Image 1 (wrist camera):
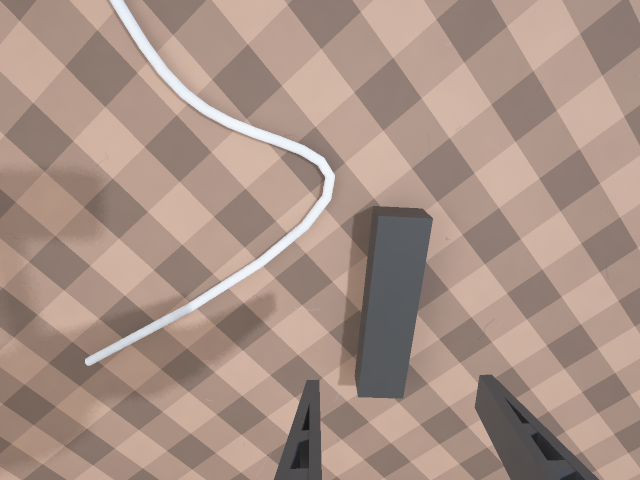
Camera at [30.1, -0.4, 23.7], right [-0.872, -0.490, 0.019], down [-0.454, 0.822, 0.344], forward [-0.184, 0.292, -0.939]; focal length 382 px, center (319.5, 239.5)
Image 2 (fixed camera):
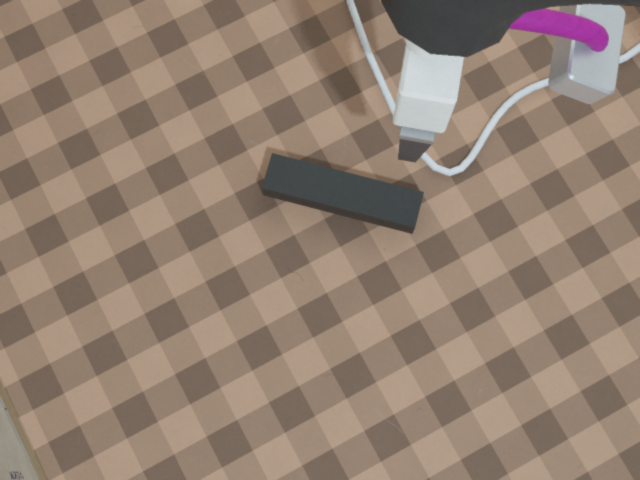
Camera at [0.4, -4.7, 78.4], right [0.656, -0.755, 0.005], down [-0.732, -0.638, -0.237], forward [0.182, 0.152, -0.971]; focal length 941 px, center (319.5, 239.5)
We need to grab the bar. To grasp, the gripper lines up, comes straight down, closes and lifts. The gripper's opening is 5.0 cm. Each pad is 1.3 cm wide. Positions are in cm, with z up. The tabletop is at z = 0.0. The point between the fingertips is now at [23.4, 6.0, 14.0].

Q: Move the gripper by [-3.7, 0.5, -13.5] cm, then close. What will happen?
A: It's held firmly, and lifts cleanly.
